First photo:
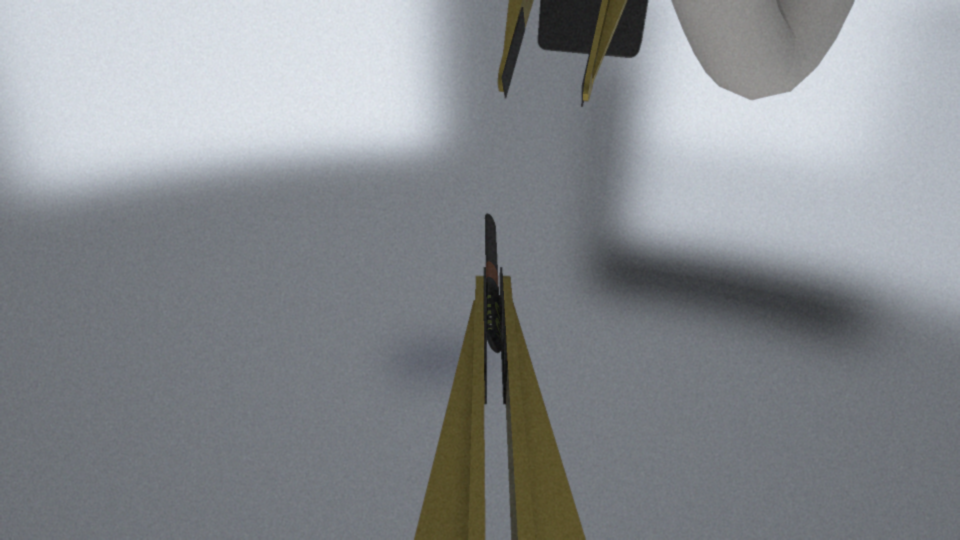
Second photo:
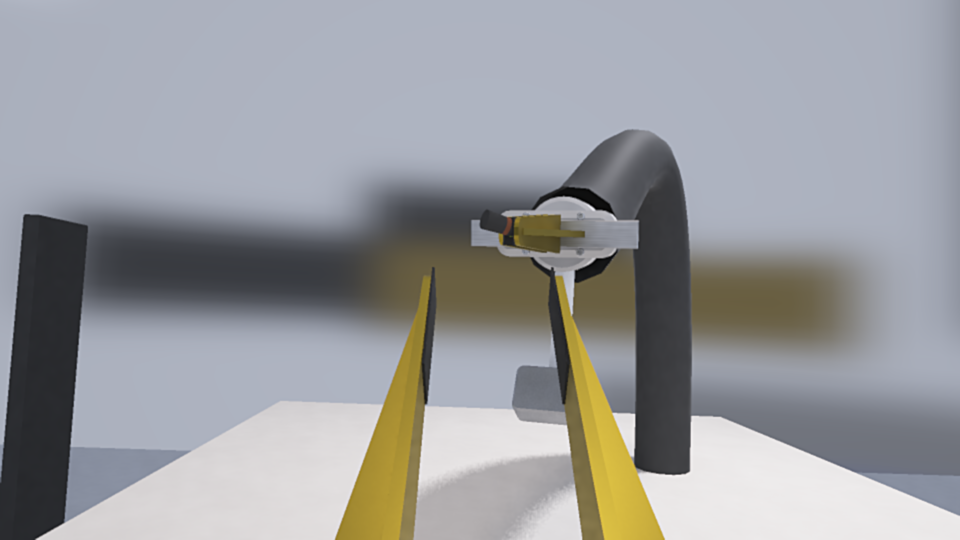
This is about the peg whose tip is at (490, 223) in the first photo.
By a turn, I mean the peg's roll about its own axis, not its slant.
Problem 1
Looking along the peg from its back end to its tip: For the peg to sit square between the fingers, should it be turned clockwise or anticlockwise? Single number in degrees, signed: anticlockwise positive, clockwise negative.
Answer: -18
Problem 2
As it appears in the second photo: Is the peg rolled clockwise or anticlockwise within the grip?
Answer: Clockwise
